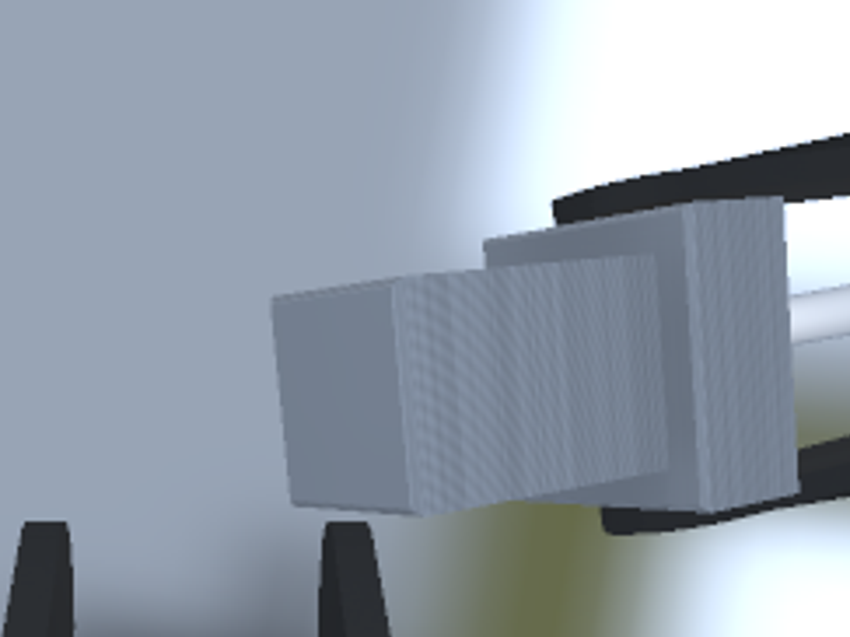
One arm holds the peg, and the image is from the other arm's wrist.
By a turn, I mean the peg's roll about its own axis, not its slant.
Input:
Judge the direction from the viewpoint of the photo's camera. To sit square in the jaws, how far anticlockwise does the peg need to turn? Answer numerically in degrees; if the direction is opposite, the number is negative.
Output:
4.6
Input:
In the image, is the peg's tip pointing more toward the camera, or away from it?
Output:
Toward
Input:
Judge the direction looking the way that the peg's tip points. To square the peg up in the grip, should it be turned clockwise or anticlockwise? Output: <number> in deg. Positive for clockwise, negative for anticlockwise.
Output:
4.6
